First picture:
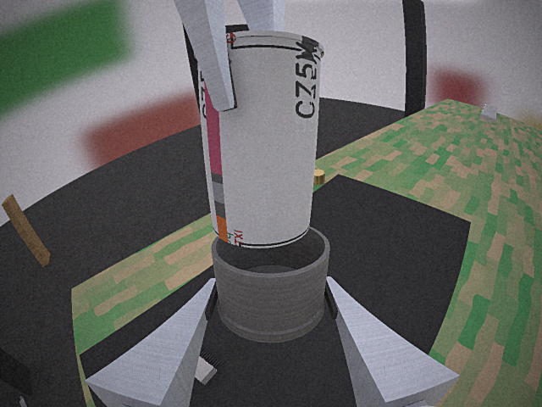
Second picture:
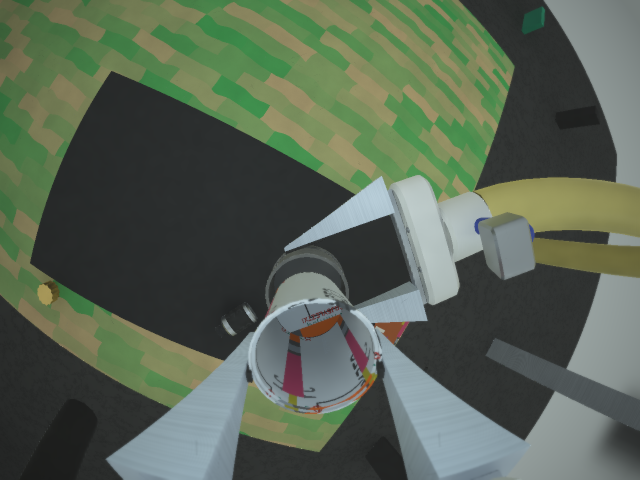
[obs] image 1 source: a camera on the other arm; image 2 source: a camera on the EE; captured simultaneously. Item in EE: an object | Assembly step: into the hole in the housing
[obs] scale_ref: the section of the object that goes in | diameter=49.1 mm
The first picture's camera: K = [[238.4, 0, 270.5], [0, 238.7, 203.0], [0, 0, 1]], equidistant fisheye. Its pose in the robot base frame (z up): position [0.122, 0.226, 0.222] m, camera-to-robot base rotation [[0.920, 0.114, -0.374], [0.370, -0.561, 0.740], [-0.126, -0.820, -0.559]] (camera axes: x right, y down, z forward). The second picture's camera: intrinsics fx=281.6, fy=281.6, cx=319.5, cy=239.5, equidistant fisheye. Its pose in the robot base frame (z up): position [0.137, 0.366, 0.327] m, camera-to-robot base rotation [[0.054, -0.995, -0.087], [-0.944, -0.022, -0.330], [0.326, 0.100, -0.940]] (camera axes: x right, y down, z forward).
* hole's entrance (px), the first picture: (270, 242)
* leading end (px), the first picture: (261, 222)
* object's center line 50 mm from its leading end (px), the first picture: (259, 121)
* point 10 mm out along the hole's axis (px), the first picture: (270, 224)
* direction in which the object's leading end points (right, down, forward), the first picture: [0.00, 0.93, 0.37]
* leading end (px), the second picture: (307, 306)
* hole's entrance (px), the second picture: (307, 295)
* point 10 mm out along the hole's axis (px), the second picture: (306, 299)
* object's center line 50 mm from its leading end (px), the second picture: (311, 333)
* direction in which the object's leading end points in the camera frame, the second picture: [-0.08, -0.06, 0.99]
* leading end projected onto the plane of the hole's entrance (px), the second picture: (308, 301)
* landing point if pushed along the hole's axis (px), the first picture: (261, 241)
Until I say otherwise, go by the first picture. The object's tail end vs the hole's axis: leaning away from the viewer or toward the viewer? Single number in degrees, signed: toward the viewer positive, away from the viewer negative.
3
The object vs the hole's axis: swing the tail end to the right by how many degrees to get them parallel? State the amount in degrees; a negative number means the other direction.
0
